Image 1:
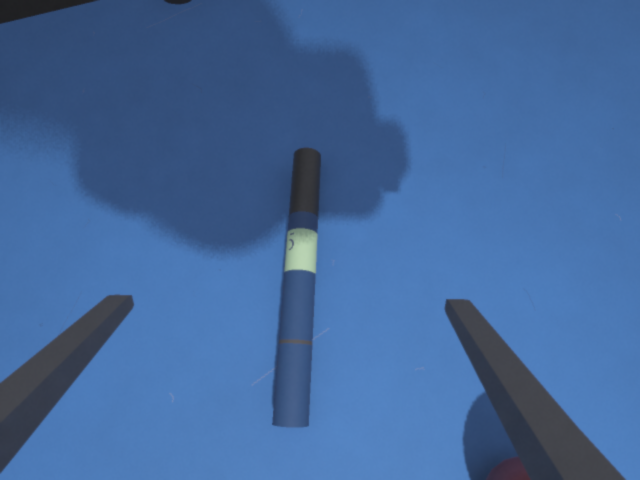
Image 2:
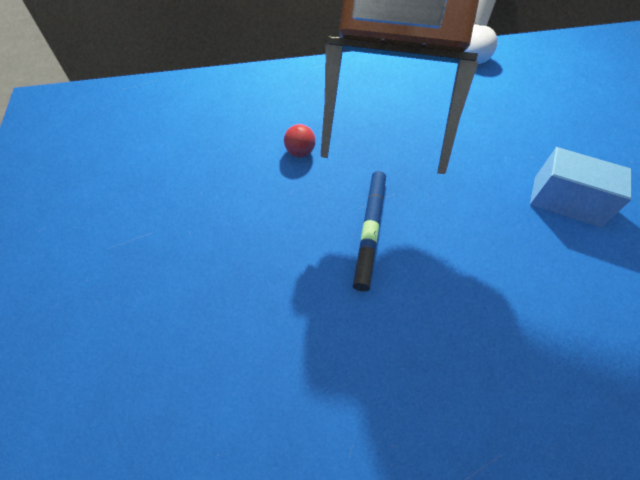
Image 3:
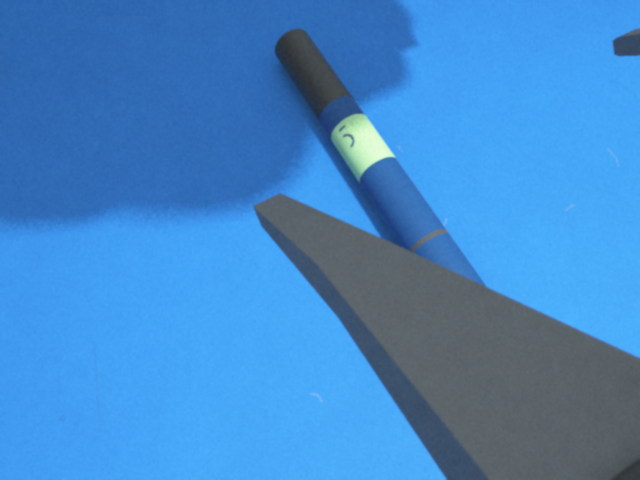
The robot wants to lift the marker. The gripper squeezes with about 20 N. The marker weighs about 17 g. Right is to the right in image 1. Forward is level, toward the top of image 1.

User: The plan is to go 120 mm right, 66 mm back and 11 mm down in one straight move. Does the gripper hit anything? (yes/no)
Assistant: no
